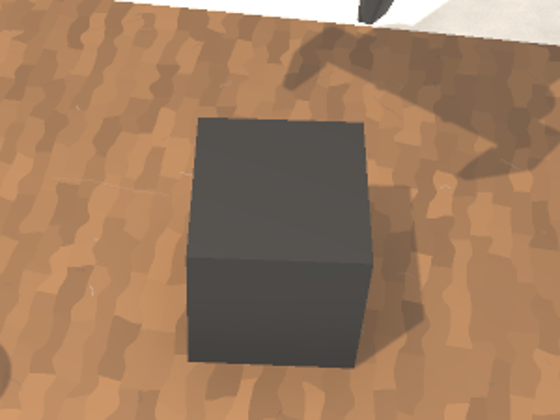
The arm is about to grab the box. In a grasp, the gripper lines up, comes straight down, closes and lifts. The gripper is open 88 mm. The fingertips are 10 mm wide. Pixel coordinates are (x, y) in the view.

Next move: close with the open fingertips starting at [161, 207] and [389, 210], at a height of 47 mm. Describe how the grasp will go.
It's held firmly, and lifts cleanly.
